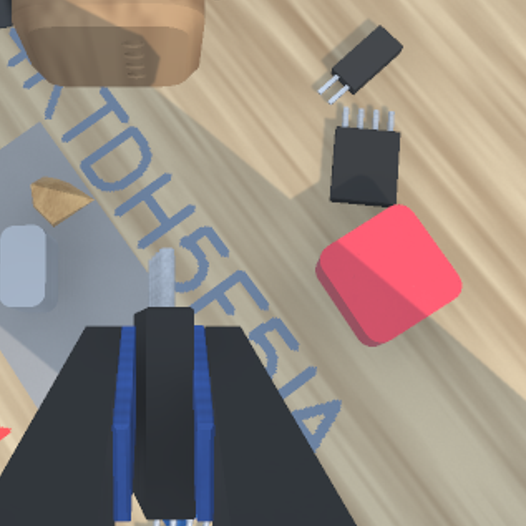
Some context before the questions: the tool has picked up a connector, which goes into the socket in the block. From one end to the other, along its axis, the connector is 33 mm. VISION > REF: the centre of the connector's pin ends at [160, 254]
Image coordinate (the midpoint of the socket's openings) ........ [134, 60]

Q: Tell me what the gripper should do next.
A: Roll the connector 6° counterclockwise, as seen from its rear end. Shift the connector 4 mm left and 3 mm away from the camera. Then guide it straight in.

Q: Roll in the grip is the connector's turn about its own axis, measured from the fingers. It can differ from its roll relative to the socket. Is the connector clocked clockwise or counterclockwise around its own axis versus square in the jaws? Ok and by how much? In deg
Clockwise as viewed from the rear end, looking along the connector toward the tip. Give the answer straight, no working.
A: clockwise, 6°

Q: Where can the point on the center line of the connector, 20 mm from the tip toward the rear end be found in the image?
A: [161, 404]

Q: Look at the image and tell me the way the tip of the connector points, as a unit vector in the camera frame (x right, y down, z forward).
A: [0.00, -0.98, 0.22]

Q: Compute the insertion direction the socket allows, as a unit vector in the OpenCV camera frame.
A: [0.00, -0.98, 0.22]

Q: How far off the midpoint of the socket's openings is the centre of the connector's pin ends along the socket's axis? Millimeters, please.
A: 29 mm

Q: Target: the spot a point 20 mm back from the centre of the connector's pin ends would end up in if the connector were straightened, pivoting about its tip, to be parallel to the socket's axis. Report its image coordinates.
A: [161, 404]

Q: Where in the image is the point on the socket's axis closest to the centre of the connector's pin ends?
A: [133, 257]

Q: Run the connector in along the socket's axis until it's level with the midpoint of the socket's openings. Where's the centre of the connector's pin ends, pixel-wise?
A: [160, 53]
